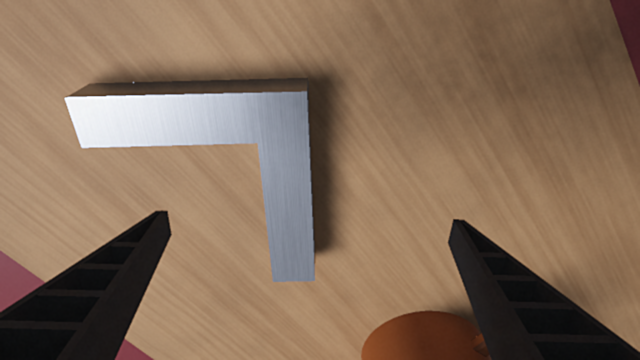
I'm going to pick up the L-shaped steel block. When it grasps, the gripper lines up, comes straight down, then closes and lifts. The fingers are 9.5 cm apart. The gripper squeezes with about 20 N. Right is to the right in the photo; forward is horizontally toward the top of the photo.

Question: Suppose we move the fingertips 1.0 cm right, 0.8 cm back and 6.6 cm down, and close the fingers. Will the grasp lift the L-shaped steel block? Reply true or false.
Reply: true

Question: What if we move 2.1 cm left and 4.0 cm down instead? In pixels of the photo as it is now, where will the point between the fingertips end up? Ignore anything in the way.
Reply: (263, 171)

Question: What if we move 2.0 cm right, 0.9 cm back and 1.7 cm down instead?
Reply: (363, 219)

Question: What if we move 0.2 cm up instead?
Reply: (310, 230)

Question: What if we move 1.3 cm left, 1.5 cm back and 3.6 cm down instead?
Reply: (282, 205)

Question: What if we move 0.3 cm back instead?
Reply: (311, 233)

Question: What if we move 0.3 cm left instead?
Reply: (302, 226)

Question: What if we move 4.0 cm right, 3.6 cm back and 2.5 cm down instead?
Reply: (404, 260)

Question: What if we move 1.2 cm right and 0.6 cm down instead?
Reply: (345, 217)
